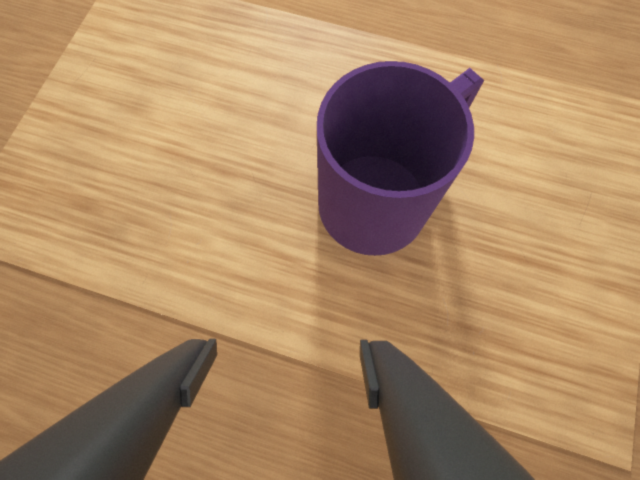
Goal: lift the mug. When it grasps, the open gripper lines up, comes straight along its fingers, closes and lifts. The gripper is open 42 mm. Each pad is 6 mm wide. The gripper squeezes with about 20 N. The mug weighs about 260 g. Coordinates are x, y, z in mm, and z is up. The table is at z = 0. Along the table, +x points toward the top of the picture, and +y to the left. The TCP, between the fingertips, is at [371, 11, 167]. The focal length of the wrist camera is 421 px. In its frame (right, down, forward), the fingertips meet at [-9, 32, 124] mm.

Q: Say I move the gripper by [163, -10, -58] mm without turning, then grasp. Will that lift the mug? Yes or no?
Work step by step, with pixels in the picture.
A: Open fingertips: [283, 46] and [359, 46]
Their height above the table: 109 mm
Way in: clear.
Between the pads: nothing. They close 10 mm to the side of it.
Answer: No

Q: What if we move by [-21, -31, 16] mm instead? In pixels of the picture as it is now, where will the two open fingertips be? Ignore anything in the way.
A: [321, 429] and [493, 430]

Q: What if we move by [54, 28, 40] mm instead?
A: [81, 108] and [252, 108]

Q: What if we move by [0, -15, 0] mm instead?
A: [268, 346] and [411, 347]

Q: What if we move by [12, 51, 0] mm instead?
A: [53, 304] and [190, 305]
